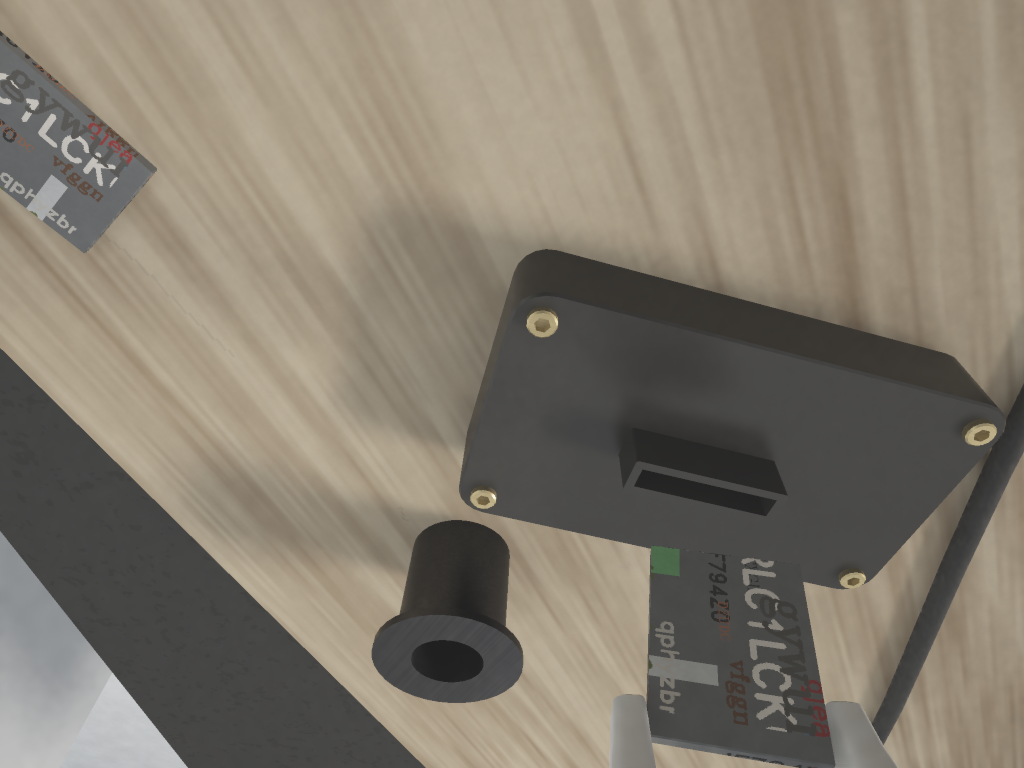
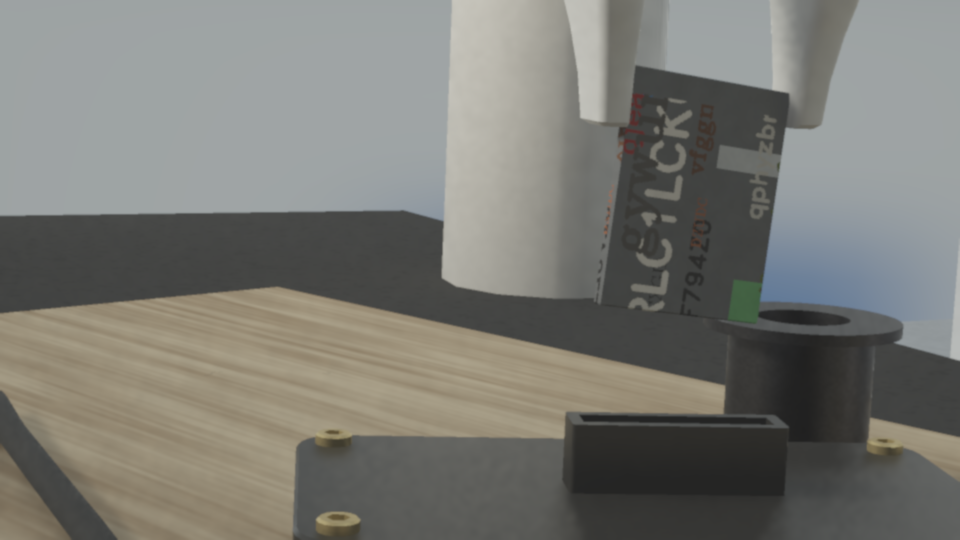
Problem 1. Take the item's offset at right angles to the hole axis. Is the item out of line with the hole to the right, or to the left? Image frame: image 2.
left
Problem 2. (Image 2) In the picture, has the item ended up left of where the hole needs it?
Yes
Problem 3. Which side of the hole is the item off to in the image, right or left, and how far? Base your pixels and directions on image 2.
Left, 0.8 mm
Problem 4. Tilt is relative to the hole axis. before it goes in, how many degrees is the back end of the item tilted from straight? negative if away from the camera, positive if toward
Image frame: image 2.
-7°
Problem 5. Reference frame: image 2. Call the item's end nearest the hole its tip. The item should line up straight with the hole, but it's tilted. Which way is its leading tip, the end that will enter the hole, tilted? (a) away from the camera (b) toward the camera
b
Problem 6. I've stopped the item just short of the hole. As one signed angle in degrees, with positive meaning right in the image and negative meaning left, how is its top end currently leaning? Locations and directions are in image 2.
5°
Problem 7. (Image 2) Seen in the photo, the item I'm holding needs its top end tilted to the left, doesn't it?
Yes
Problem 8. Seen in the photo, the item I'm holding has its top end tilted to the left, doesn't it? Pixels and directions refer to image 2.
No
